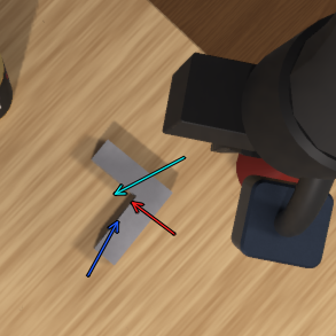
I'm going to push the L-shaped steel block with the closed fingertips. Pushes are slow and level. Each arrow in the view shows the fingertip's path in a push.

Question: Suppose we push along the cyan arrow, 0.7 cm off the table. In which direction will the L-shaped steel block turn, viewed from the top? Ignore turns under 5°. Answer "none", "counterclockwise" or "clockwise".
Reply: counterclockwise
